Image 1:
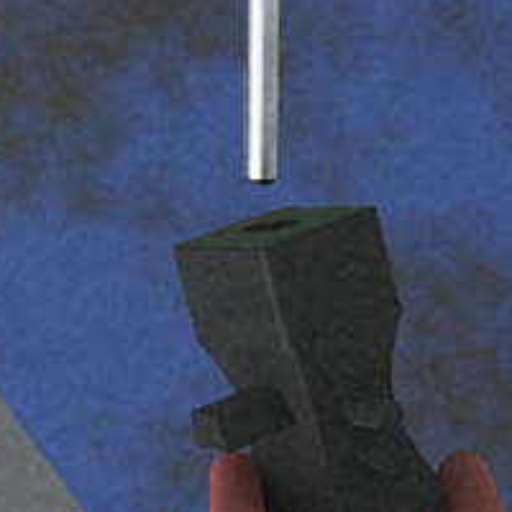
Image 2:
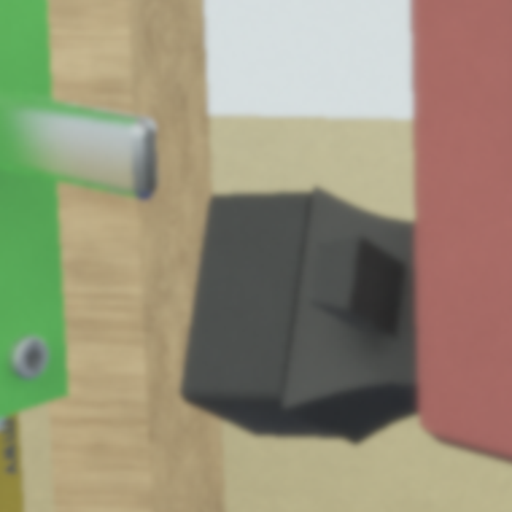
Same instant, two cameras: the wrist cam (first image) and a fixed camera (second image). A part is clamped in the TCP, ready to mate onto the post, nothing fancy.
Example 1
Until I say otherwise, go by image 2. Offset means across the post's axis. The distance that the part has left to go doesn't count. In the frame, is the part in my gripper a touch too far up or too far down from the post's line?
down

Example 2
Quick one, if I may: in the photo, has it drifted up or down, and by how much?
Down, 11.3 mm

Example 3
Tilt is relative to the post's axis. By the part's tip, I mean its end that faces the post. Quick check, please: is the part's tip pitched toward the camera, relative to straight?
Yes

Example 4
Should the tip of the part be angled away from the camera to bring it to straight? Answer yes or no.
yes

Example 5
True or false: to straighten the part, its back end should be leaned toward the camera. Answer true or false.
true

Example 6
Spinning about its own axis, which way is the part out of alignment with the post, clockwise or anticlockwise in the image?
It's out clockwise.

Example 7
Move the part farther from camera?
No

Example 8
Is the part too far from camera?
Yes

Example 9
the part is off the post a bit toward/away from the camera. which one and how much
away, 6.1 mm

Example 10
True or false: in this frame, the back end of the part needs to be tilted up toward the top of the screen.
False

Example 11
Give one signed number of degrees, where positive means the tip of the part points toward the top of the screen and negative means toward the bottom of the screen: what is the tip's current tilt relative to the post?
-12.0
